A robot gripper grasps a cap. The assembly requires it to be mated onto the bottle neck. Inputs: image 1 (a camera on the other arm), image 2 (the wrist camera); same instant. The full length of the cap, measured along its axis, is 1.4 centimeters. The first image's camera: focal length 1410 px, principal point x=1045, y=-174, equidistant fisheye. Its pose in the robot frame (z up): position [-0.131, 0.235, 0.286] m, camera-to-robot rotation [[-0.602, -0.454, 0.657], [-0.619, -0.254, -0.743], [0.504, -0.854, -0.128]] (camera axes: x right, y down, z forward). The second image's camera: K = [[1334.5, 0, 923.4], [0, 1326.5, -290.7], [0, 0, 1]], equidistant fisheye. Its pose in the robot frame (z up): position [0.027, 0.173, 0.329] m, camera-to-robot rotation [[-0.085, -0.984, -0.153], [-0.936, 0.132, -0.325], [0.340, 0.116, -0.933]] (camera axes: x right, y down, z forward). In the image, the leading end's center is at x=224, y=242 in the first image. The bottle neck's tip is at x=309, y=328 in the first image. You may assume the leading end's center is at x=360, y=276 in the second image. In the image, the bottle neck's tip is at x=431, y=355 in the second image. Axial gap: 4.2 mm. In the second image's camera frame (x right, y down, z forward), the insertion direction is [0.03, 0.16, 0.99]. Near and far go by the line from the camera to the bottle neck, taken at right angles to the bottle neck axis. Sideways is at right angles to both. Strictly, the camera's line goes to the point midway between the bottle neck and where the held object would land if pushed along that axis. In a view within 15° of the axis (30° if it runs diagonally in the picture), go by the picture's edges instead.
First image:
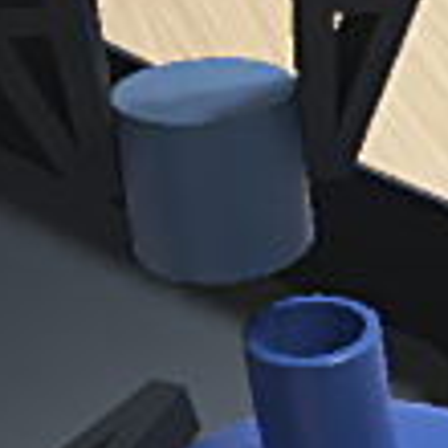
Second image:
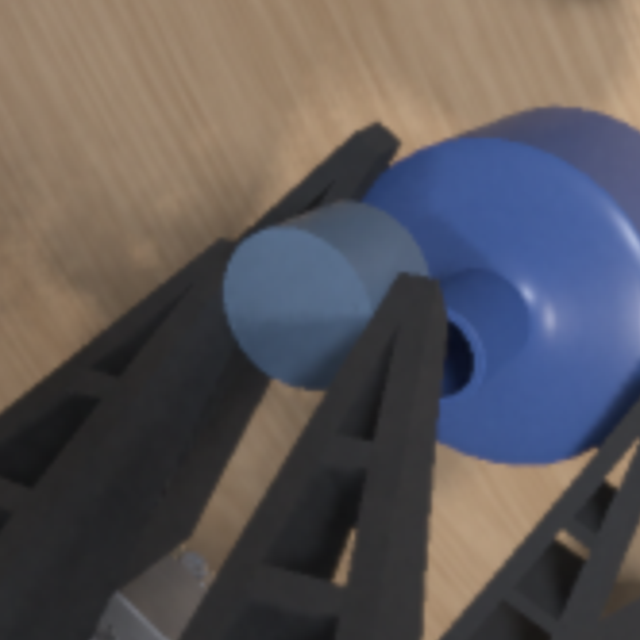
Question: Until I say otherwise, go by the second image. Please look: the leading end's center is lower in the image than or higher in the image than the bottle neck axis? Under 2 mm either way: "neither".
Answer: Higher

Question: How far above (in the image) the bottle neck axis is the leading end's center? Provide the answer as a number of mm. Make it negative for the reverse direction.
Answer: 8.9
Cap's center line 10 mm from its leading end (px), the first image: x=208, y=130
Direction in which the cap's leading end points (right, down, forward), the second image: [0.04, 0.16, 0.99]
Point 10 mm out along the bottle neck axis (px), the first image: x=292, y=214
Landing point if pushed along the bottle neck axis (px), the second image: x=377, y=267
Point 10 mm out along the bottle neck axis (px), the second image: x=392, y=384
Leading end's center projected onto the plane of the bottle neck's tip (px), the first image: x=231, y=287
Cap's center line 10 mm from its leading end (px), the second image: x=314, y=300

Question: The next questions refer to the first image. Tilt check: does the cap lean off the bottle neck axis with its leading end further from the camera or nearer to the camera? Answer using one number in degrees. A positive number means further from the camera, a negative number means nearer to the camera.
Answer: 0
